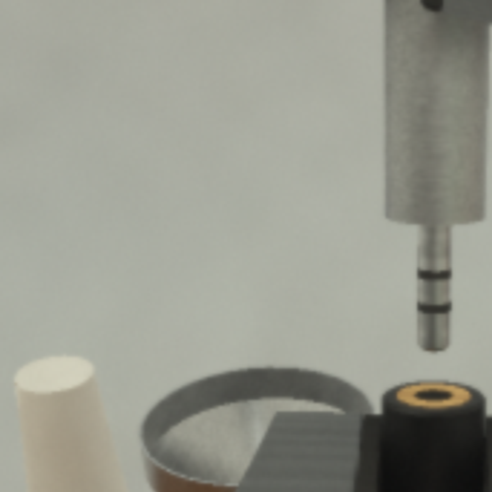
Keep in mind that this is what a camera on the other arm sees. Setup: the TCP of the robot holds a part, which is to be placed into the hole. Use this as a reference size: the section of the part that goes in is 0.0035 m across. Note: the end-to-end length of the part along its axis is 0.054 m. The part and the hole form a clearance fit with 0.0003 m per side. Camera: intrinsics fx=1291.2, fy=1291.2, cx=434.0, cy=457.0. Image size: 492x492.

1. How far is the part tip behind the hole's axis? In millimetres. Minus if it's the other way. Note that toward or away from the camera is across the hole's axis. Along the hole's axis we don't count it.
5
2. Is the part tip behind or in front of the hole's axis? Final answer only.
Behind
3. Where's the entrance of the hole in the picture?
(433, 395)
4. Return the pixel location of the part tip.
(433, 348)
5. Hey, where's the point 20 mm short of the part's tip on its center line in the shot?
(435, 156)
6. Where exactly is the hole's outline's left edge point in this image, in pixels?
(413, 395)
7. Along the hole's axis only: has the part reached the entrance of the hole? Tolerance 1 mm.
No
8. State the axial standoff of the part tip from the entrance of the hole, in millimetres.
4
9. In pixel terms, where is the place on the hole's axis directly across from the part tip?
(434, 361)
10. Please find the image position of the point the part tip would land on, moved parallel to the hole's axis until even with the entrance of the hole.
(433, 381)
